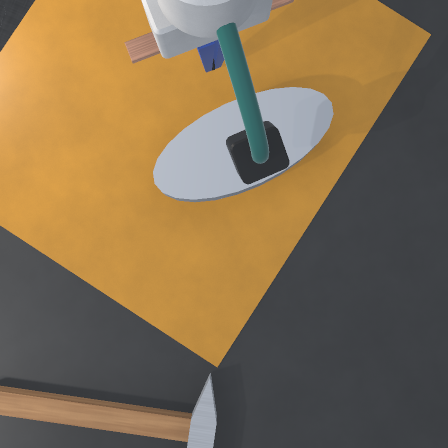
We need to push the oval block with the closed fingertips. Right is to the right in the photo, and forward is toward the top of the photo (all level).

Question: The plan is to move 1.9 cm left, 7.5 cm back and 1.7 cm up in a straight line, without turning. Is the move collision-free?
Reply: No.
